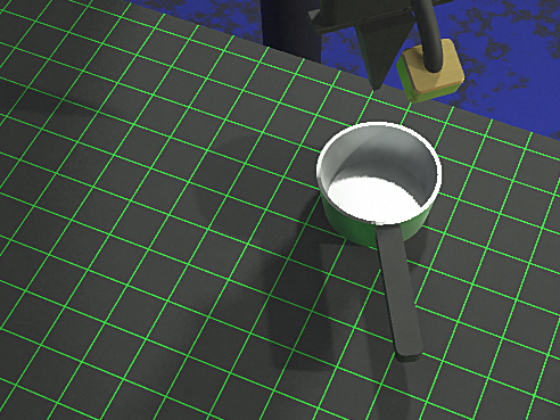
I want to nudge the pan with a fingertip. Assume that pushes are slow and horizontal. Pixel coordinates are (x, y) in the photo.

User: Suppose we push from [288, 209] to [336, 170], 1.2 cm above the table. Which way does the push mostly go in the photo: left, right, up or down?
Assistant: right

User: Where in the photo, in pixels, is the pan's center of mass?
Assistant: [378, 199]

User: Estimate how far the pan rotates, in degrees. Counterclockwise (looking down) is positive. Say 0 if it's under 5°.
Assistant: -31
